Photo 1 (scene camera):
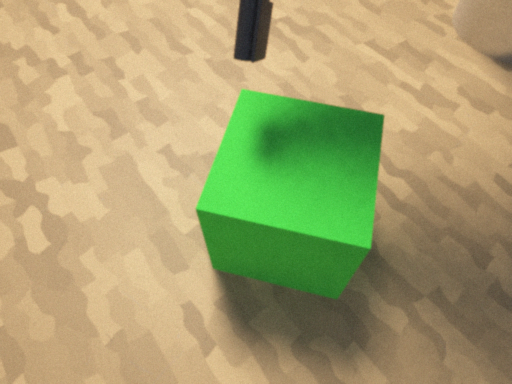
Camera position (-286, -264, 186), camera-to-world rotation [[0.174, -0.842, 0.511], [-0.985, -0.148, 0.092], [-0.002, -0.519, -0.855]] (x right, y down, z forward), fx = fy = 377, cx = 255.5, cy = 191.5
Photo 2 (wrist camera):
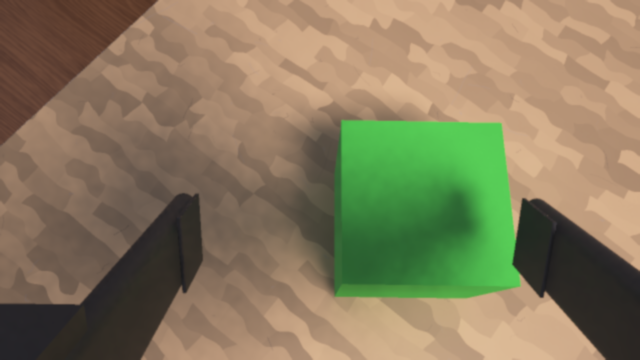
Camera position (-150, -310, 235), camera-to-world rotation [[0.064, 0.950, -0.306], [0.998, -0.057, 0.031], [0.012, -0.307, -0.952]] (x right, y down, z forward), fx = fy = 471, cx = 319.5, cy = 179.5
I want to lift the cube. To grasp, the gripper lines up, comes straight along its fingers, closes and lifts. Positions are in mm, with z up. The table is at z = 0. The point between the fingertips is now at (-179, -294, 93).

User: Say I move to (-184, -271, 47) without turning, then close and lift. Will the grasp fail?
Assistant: No

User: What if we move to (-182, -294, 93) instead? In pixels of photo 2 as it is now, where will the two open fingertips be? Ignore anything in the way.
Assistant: (201, 217) and (514, 222)

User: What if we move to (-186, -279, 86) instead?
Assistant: (251, 208) and (548, 212)

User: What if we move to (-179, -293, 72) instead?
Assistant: (217, 240) and (494, 243)

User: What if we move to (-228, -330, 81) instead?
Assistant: (110, 105) and (379, 109)
